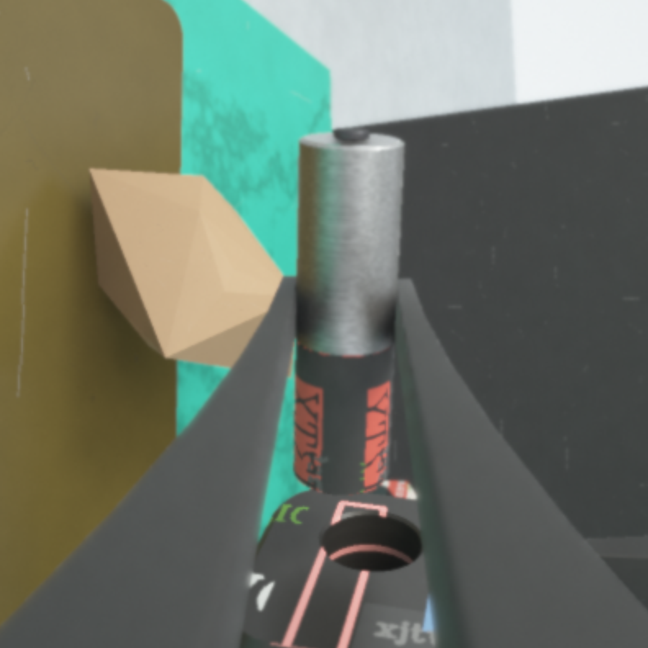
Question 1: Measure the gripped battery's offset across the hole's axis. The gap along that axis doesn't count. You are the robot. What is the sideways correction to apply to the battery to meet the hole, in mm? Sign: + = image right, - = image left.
+5.0 mm
